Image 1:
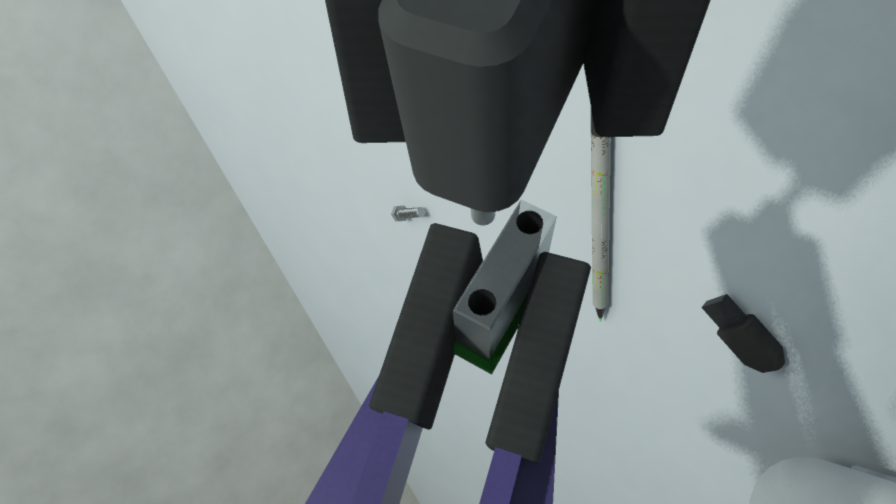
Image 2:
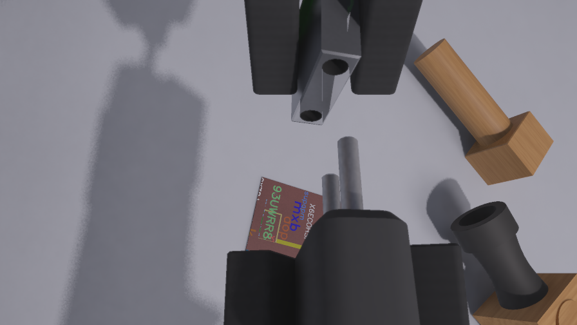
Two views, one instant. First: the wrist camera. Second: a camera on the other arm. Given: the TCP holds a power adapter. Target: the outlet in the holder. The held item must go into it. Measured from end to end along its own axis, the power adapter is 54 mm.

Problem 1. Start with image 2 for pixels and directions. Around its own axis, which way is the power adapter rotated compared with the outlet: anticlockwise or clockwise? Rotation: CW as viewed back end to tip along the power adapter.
anticlockwise

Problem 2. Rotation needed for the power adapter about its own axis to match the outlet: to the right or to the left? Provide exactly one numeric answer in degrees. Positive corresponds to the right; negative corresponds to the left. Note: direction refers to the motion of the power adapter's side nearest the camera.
6

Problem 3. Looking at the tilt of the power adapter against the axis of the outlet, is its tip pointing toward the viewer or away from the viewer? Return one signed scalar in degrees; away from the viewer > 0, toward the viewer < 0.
0

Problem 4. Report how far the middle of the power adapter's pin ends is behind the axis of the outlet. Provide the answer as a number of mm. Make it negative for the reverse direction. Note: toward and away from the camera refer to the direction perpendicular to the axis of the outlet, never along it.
13

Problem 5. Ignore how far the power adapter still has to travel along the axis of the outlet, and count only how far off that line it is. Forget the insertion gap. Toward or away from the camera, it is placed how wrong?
Too far away from the camera

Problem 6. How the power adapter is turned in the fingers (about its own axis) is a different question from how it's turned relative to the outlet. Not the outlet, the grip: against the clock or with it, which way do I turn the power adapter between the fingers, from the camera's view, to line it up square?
against

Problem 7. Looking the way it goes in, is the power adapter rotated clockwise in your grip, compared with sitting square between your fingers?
Yes
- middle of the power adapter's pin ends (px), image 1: [503, 174]
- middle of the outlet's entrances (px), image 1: [506, 261]
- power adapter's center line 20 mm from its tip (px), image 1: [503, 106]
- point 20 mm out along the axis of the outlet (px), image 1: [511, 210]
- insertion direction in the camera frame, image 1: [0.04, 0.43, 0.90]
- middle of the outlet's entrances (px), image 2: [322, 93]
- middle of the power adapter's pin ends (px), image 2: [338, 159]
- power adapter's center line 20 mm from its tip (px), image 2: [343, 244]
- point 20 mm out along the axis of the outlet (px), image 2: [322, 178]
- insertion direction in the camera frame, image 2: [0.03, -0.90, 0.43]
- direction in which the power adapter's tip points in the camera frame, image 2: [0.00, -0.90, 0.43]
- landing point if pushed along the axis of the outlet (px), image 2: [337, 123]
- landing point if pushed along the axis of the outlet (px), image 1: [501, 200]
